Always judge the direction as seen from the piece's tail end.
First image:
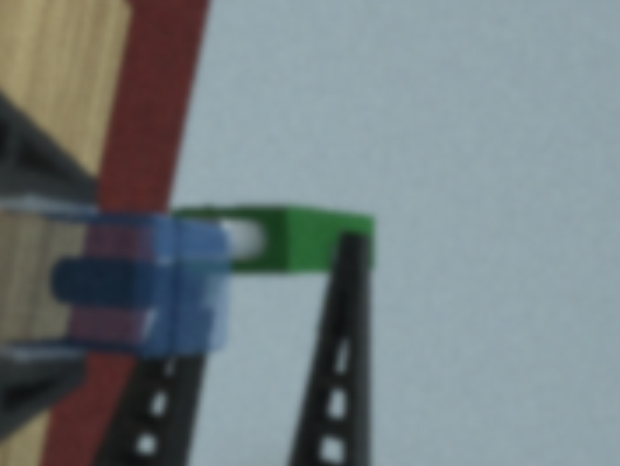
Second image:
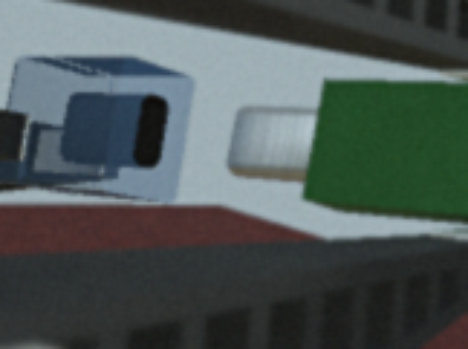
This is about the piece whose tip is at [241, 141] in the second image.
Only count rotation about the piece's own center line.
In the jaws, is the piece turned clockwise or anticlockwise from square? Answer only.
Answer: Clockwise
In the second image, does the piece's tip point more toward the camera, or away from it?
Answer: Away
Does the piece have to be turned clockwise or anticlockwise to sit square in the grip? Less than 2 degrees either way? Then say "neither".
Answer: Anticlockwise
